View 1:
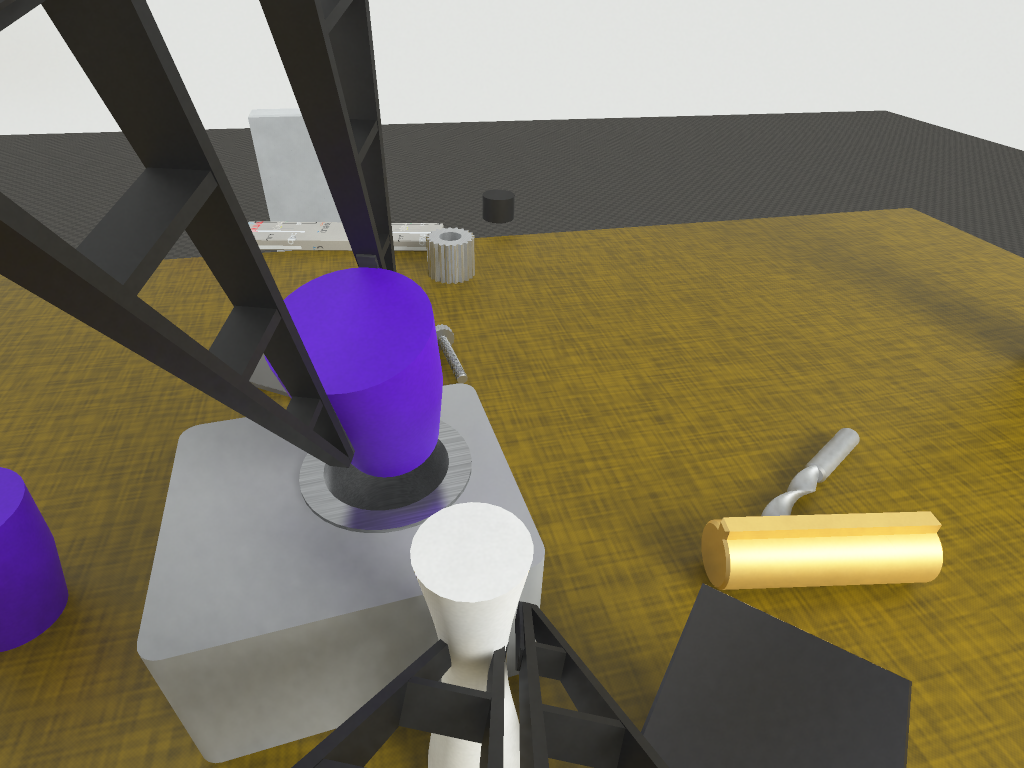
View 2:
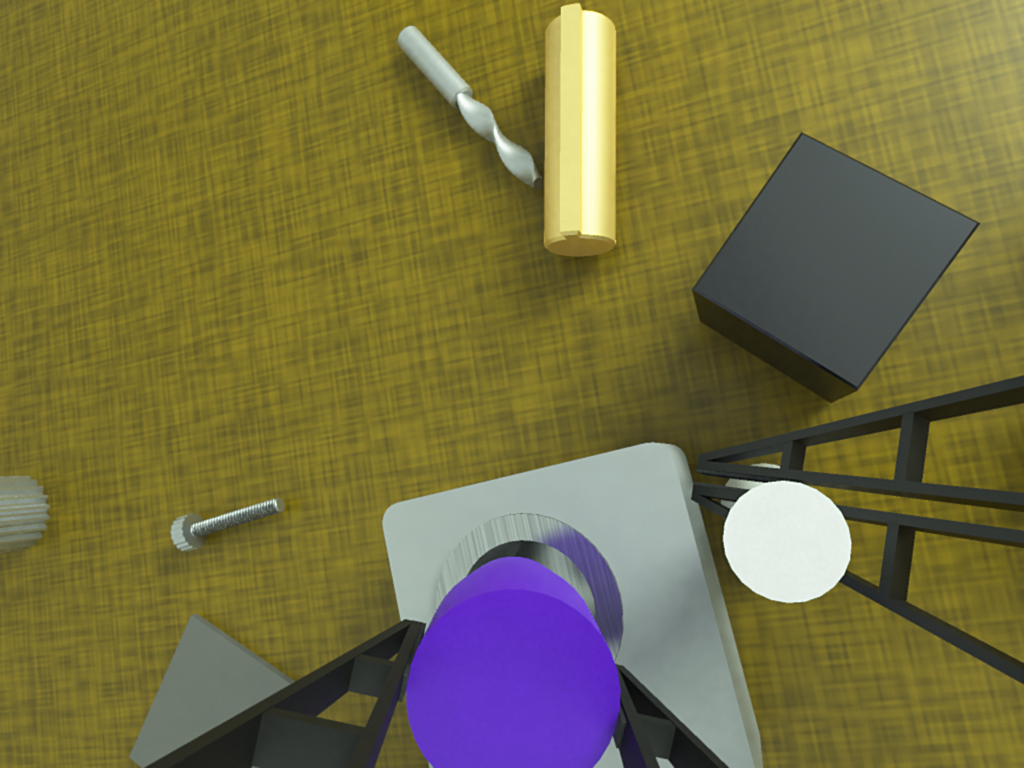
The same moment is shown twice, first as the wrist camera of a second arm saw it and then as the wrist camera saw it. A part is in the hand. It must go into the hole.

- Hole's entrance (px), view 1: x=387, y=463
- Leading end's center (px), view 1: x=391, y=435
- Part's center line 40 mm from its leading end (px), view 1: x=350, y=330
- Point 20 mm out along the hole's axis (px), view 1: x=379, y=404
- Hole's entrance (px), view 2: x=525, y=612
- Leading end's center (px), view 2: x=512, y=612
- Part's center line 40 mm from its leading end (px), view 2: x=513, y=692
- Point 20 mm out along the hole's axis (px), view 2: x=498, y=633
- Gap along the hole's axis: 10 mm
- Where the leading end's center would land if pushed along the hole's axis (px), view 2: x=525, y=602
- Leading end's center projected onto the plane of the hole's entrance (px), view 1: x=395, y=463
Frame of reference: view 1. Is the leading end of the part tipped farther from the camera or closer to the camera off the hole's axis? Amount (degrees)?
Farther, 16°
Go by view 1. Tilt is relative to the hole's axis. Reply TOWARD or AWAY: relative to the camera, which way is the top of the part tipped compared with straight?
TOWARD
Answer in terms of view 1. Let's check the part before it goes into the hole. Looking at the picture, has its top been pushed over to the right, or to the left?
Left
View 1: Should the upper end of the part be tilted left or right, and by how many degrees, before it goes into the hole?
Right, 8 degrees
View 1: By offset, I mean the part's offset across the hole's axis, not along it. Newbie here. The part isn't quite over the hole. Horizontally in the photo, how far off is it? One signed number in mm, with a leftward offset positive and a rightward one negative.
-2 mm
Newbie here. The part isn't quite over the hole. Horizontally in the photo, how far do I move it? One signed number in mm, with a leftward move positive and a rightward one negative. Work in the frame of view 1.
+2 mm
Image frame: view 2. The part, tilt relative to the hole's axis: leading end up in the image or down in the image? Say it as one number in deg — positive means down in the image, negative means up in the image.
-5
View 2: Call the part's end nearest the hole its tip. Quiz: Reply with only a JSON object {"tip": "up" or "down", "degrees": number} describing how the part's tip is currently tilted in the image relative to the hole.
{"tip": "up", "degrees": 5}
